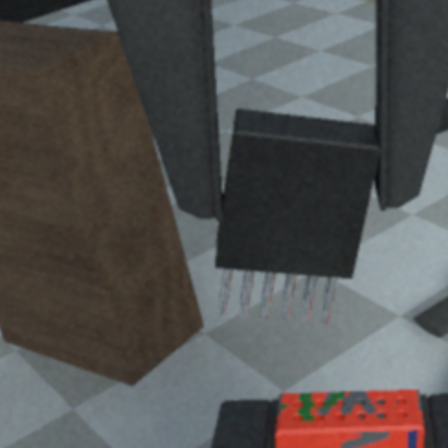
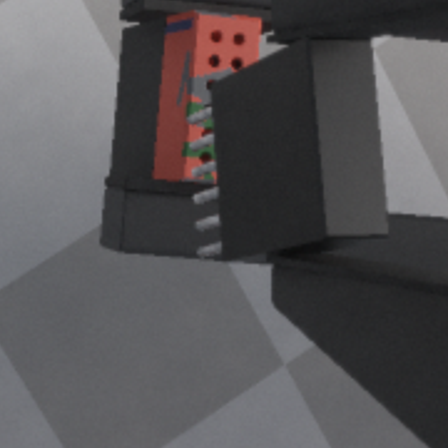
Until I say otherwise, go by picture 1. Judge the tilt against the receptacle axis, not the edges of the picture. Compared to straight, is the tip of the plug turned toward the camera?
No
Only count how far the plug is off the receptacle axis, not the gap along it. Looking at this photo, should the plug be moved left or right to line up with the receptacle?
It should be moved right.
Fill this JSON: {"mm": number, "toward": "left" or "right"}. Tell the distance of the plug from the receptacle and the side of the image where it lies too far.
{"mm": 9.0, "toward": "left"}
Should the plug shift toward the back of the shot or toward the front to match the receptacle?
Toward the front
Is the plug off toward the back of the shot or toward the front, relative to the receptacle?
Toward the back
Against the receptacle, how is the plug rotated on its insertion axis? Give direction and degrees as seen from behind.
Anticlockwise 5.2°
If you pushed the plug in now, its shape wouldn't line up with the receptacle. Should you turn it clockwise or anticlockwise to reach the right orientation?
Turn it clockwise.
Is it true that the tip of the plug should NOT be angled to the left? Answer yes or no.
yes
